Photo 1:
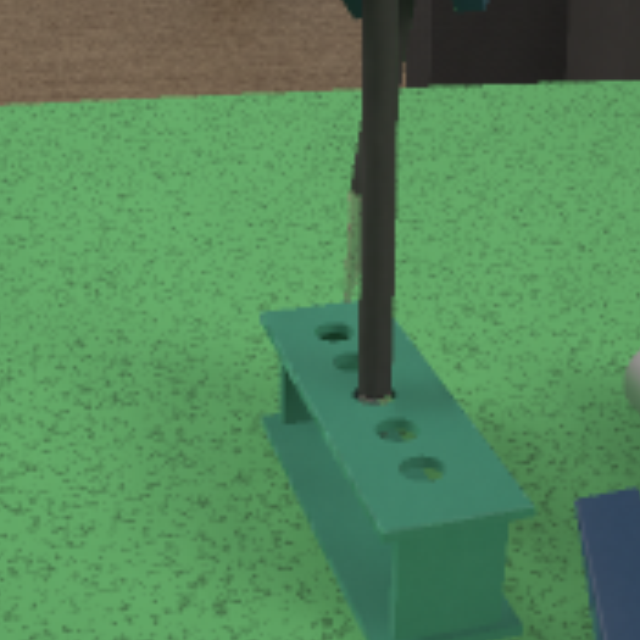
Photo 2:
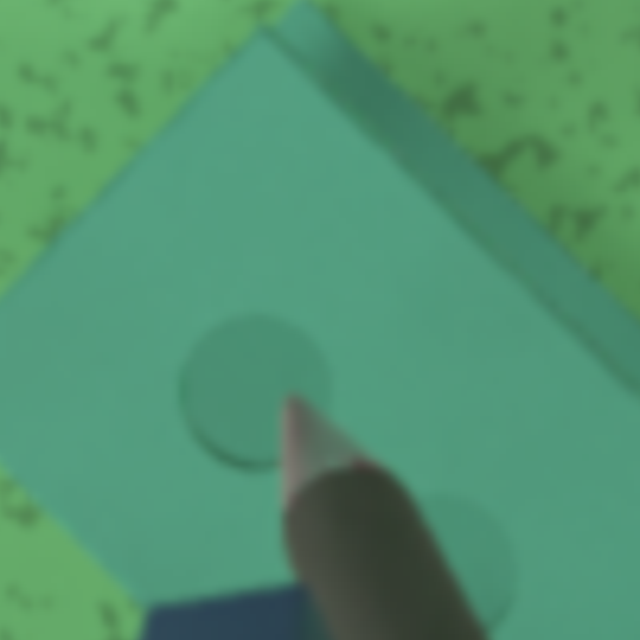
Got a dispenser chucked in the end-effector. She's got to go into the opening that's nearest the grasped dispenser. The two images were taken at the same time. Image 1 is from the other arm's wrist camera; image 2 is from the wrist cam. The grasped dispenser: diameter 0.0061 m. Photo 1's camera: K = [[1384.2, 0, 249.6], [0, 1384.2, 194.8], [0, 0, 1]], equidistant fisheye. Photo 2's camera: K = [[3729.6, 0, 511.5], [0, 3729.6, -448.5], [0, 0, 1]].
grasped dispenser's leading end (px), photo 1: (347, 302)
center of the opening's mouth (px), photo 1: (334, 332)
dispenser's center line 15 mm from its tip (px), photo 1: (358, 237)
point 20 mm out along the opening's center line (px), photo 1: (334, 239)
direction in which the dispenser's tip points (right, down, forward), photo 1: [-0.11, 0.87, 0.49]
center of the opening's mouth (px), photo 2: (256, 392)
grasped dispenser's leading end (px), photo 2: (295, 405)
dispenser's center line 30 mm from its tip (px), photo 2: (364, 558)
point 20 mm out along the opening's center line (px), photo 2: (215, 462)
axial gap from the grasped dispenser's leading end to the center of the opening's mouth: 7.0 mm
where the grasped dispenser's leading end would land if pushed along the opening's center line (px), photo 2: (307, 382)
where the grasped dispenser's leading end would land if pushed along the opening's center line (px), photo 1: (346, 334)
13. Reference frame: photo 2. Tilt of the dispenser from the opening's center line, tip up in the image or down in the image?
up
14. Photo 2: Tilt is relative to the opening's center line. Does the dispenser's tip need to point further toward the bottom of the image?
Yes
